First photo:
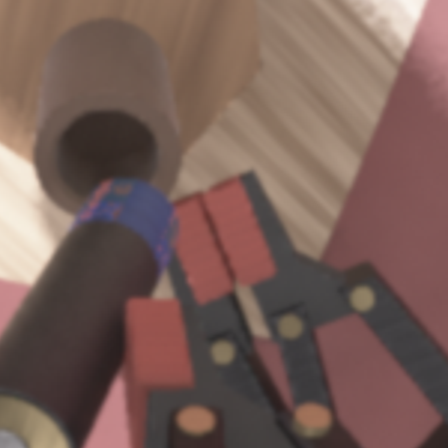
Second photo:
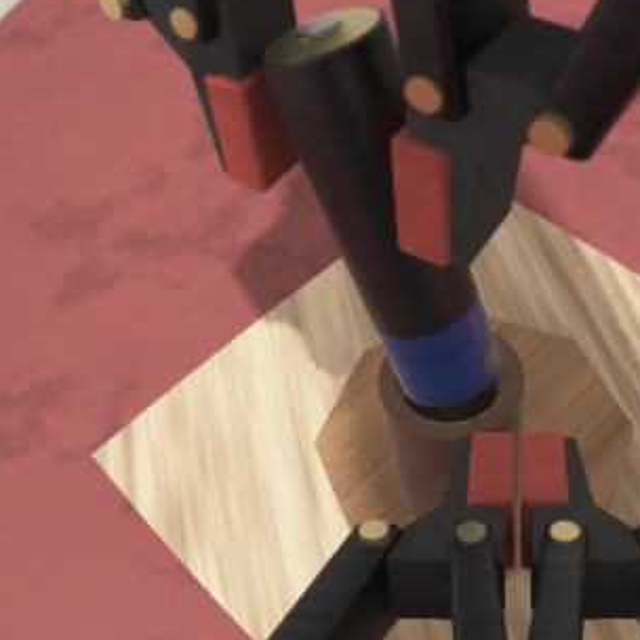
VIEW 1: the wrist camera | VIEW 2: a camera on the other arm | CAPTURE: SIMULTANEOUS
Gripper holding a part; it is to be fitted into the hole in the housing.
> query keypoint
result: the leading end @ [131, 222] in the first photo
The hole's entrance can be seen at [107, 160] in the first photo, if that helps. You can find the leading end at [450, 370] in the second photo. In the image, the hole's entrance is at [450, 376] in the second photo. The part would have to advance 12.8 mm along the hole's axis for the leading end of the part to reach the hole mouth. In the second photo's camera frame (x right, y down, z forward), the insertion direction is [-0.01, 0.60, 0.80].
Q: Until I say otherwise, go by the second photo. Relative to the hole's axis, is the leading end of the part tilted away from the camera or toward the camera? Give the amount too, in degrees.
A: 10° toward
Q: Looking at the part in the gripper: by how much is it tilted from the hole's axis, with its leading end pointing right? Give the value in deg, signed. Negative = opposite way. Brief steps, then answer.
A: Leading end at [450, 370]
50 mm back along its center line: [355, 127]
If it were straight, that would be at [431, 147]
The difference has a component of 77.0 px left
At about 7.32 px/mm, that's 77.0 / 7.32 = 10.5 mm
Its back end leans asin(10.5 / 50) = 12° that way, so its leading end points right
Answer: 12
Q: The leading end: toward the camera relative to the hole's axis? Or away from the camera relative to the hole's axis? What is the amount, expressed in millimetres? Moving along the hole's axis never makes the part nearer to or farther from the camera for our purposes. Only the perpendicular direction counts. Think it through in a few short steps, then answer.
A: The second photo: leading end at [450, 370], hole at [450, 376]
The first photo: leading end at [131, 222], hole at [107, 160]
Let g be the gap along the axis, d the offset away from the second photo's camera, and s the offset to the right in the second photo
s ≈ 0.1 mm
In the second photo it looks 1.1 mm out along the axis: 0.58 g + 0.81 d = 1.1
In the first photo it looks 11.6 mm out along the axis: 0.45 g - 0.76 d - 0.47 s = 11.6
Solving: g = 12.8 mm, d = -7.8 mm
Answer: 7.8 mm toward
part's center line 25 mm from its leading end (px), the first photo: [93, 292]
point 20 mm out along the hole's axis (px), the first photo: [108, 211]
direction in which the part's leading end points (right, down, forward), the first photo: [0.31, -0.44, 0.84]
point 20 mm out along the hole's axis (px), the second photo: [444, 310]
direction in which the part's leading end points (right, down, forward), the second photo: [0.22, 0.70, 0.68]
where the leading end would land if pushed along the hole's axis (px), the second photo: [454, 409]
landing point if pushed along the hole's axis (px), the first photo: [129, 190]
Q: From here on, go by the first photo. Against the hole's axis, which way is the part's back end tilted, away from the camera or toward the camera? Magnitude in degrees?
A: 3° toward
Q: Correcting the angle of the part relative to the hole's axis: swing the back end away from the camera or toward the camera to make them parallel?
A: away
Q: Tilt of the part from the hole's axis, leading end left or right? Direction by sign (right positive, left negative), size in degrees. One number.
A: 16
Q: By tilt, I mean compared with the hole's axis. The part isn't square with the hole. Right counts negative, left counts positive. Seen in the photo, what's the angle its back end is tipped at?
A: 16°
